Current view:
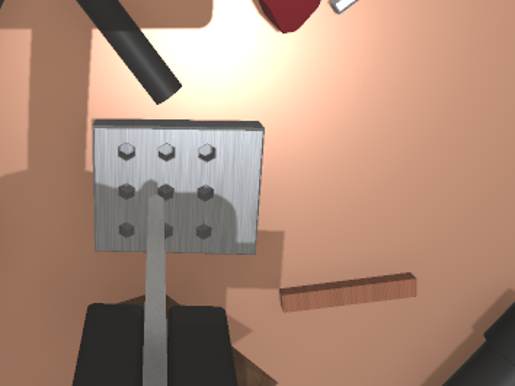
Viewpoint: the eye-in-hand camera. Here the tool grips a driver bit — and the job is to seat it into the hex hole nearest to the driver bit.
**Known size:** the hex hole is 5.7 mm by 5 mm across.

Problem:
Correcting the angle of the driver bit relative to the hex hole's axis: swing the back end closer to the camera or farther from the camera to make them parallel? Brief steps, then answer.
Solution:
If it were straight, the driver bit would be seen about 23° from end-on
It's seen about 33° from end-on
Its back end leans 33 - 23 = 10° farther from the camera, so its tip points closer to the camera
Final answer: closer
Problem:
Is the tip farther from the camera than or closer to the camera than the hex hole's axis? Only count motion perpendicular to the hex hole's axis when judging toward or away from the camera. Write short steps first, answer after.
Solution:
Tip at (156, 201), hex hole at (165, 192)
Gap along the axis ≈ 13.4 mm
Pushed straight in, it lands at (156, 184)
Its miss has a component of 8.2 px closer to the camera
Scale that way ≈ 2.9 px/mm
Offset = 8.2 / 2.9 = 2.8 mm
Final answer: closer
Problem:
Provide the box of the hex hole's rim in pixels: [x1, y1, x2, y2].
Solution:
[158, 185, 173, 200]
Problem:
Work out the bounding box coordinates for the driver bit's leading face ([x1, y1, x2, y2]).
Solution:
[148, 194, 163, 207]
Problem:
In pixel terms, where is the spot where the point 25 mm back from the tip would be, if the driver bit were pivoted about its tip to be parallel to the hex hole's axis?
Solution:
(155, 241)
